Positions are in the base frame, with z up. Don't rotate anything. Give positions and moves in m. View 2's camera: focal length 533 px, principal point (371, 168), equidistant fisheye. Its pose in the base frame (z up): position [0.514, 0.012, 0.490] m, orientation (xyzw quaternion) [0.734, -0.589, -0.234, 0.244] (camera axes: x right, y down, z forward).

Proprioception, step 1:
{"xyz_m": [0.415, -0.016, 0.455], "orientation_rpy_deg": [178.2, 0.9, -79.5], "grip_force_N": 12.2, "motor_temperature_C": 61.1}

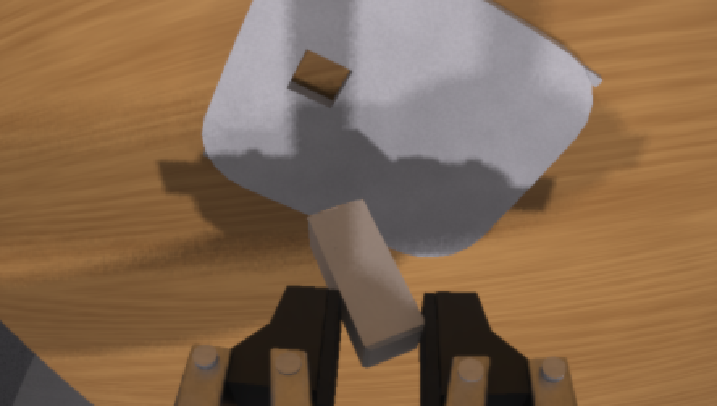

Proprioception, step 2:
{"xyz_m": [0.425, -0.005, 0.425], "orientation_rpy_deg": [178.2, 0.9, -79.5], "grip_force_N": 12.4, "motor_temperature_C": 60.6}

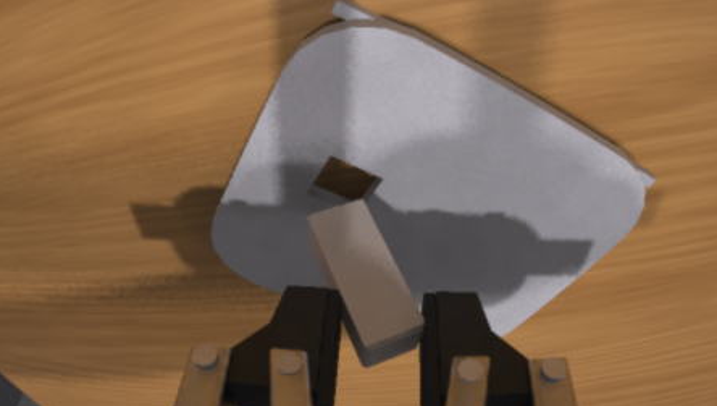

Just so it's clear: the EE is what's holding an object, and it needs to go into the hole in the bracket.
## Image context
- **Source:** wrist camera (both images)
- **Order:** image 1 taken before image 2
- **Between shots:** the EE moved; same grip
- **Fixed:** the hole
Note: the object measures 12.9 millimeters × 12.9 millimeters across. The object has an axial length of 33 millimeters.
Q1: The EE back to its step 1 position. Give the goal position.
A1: [0.415, -0.016, 0.455]

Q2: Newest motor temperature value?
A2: 60.6 C
